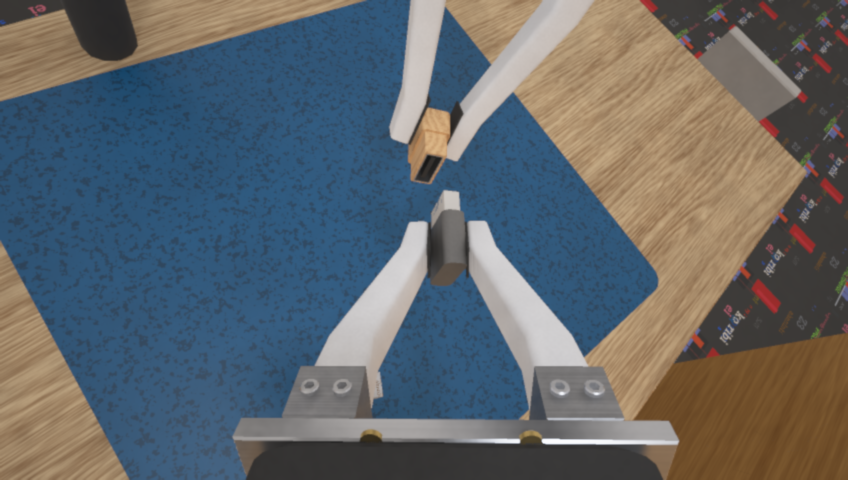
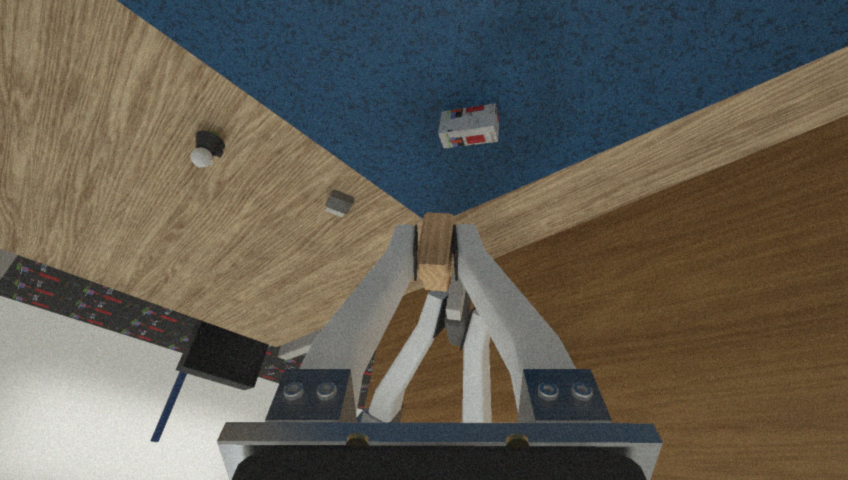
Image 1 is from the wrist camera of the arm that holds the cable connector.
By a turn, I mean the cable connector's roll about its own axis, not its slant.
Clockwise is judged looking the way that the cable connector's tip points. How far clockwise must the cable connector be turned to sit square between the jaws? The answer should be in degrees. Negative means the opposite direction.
-17
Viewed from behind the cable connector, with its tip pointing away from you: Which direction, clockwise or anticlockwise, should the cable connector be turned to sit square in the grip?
anticlockwise
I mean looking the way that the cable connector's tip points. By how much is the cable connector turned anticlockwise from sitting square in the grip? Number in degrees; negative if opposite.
-17
